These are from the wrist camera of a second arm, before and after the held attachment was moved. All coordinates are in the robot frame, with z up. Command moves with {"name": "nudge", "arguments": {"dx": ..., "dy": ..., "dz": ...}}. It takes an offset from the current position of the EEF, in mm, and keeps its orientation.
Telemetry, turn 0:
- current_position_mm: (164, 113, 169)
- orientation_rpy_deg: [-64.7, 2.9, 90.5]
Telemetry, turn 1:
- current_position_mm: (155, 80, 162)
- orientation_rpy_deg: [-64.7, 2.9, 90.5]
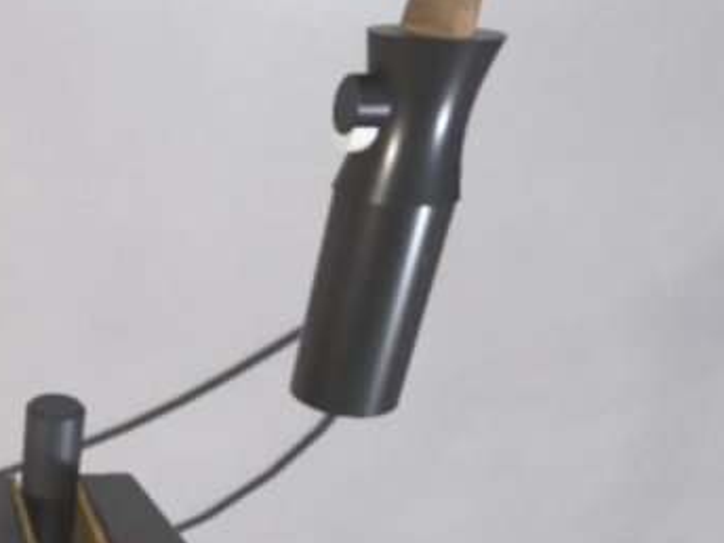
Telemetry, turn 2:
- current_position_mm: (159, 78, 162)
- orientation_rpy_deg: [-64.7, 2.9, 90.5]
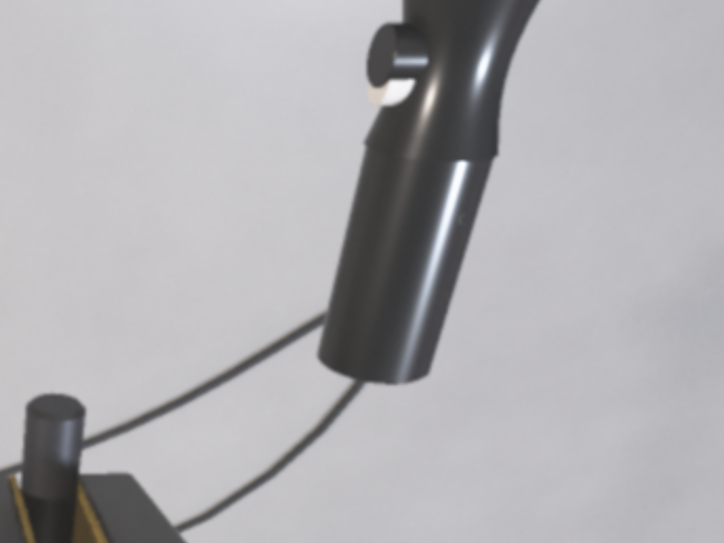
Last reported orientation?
[-64.7, 2.9, 90.5]
